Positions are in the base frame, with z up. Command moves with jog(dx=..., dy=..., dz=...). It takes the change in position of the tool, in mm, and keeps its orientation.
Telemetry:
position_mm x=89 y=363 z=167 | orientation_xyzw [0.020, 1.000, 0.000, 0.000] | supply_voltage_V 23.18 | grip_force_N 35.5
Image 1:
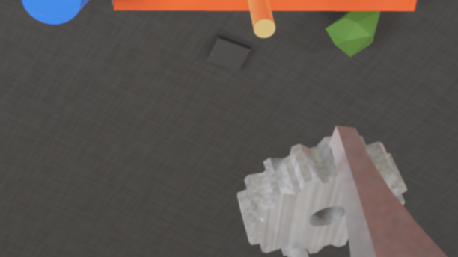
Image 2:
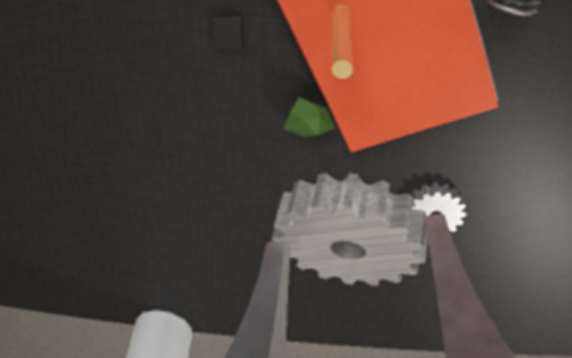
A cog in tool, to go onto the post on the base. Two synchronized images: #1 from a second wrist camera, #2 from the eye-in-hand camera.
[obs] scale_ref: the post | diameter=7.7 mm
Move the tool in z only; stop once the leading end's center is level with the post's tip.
jog(dx=0, dy=0, dz=-80)

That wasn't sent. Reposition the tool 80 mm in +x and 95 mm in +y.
jog(dx=80, dy=95, dz=0)
